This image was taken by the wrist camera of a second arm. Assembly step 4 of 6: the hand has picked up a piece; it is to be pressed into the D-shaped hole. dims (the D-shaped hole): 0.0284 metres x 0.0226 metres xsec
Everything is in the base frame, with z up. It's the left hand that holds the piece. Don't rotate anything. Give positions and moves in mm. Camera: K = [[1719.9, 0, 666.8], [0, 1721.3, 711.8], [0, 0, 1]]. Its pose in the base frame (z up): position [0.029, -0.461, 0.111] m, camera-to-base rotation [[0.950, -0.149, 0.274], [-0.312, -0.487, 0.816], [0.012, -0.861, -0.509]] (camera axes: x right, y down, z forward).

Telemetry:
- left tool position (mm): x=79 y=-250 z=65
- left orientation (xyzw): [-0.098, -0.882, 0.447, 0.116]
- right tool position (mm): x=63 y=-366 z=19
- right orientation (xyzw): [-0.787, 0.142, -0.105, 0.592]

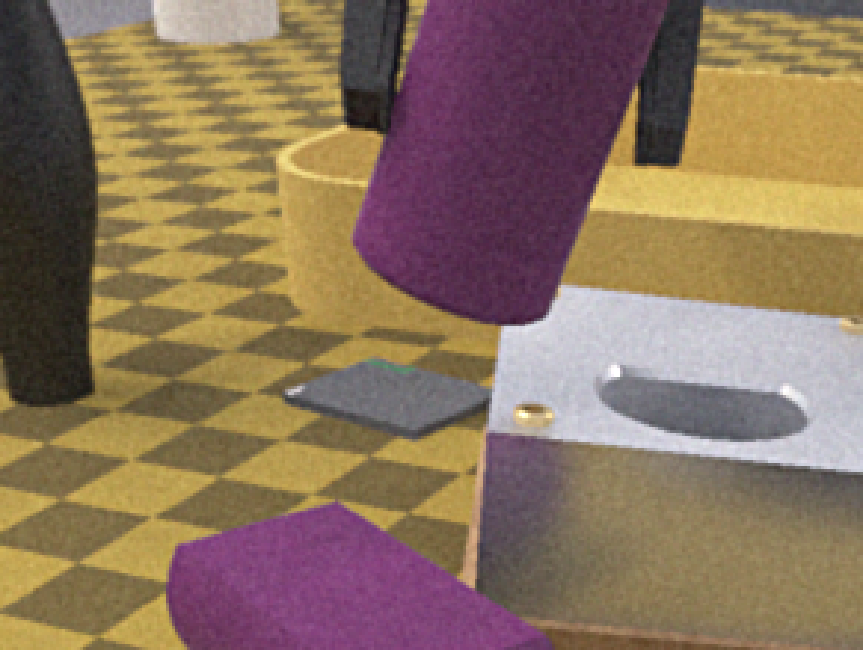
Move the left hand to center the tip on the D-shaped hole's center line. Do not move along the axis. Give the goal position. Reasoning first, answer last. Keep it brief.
Now at x=79 y=-250 z=65
Move by x=34 y=-10 z=-4
x: 79 + 34 = 113
y: -250 - 10 = -260
z: 65 - 4 = 61
So: x=113 y=-260 z=61
